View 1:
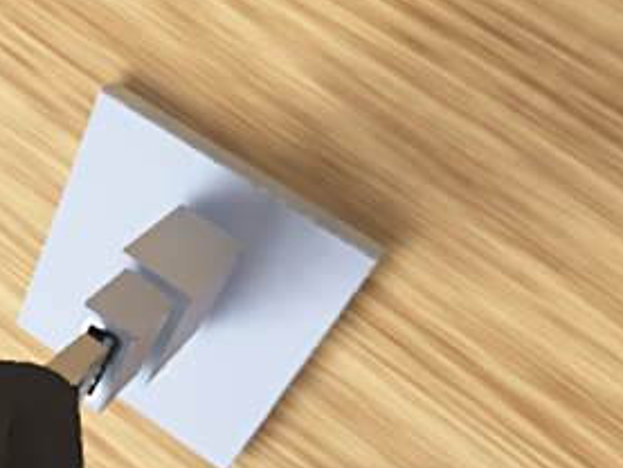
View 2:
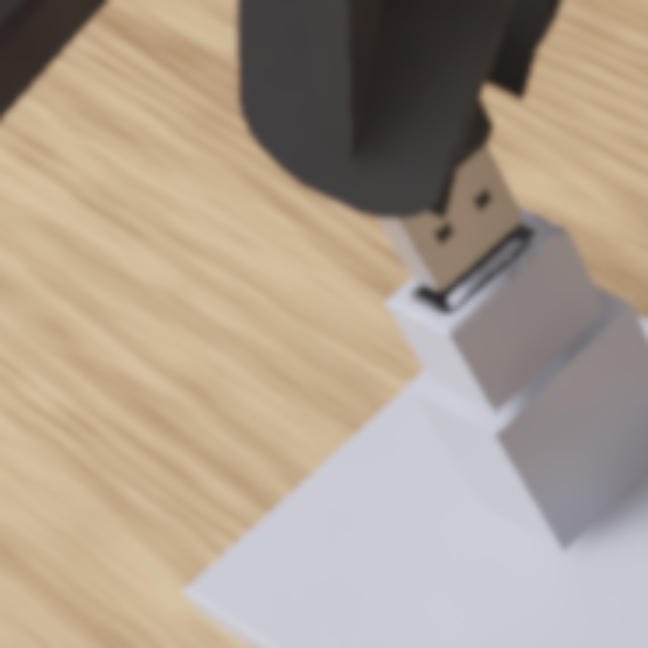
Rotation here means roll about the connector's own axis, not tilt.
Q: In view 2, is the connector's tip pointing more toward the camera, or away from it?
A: away

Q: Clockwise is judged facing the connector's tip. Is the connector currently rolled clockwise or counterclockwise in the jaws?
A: counterclockwise

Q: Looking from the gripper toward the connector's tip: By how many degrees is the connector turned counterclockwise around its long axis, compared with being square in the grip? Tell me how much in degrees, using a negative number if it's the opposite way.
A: -19

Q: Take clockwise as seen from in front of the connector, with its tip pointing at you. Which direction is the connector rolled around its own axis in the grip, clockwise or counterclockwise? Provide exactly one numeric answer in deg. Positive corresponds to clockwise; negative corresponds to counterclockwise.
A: -19

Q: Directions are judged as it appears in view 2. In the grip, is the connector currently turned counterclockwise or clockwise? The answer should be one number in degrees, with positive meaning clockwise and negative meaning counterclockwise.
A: 19
